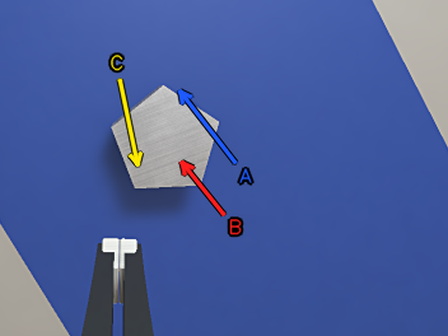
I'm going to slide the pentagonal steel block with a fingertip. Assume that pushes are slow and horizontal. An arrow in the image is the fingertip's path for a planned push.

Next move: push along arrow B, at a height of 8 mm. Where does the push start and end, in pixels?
From (223, 213) to (182, 162)

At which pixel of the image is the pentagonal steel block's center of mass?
(163, 139)

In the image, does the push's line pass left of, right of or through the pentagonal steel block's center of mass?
Through it

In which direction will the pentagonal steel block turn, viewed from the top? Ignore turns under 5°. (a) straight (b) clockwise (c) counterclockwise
a
